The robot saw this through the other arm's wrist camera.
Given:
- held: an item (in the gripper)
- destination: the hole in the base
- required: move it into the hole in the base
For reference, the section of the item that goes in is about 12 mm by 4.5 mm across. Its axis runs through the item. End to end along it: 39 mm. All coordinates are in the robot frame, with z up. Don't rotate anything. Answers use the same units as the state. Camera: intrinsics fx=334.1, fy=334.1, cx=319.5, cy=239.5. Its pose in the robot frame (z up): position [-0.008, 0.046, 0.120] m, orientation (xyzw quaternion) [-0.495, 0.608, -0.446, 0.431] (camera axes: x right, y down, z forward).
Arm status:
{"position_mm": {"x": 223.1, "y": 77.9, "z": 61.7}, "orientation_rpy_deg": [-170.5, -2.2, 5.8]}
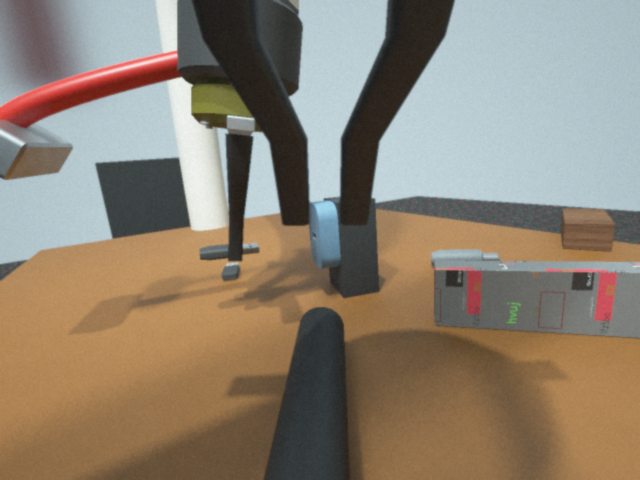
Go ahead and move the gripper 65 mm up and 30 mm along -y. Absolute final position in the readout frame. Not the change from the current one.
{"x": 223.1, "y": 47.9, "z": 126.7}
